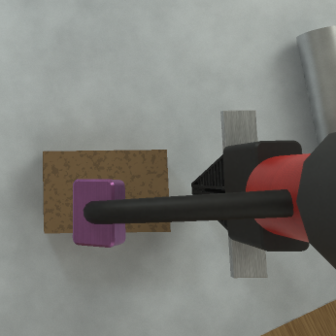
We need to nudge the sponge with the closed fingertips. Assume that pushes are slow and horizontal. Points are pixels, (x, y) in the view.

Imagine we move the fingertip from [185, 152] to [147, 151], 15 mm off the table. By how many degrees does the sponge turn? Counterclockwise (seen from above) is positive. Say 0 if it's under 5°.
9
